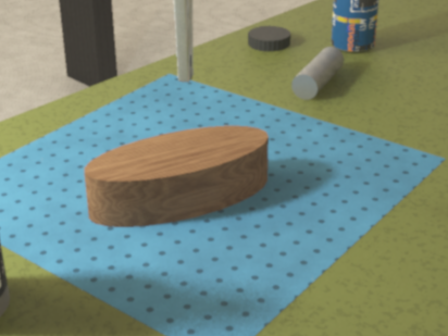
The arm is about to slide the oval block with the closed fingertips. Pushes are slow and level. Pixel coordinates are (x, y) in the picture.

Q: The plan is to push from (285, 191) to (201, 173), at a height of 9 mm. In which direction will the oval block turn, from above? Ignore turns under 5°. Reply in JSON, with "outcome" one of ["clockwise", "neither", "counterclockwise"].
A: {"outcome": "counterclockwise"}
